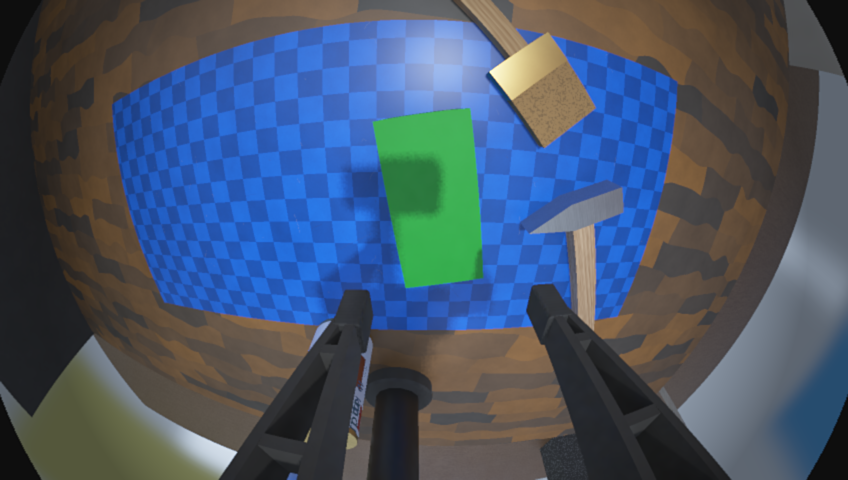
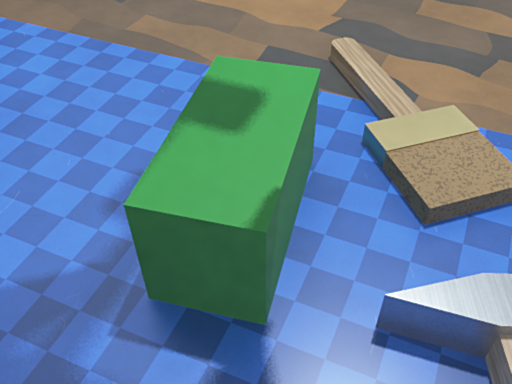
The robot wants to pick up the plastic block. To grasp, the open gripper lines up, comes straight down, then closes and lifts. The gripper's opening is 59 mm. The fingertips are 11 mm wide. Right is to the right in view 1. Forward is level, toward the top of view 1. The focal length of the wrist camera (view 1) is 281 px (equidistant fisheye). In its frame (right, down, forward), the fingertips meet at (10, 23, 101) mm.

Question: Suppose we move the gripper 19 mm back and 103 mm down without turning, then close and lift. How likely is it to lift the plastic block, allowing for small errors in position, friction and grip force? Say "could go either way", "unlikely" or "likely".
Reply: could go either way

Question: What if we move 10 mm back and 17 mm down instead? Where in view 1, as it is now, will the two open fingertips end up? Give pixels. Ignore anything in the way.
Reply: (379, 296) and (511, 292)

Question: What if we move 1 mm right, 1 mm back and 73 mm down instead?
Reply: (392, 226) and (490, 224)

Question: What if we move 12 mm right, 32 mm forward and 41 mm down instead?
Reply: (406, 187) and (533, 187)
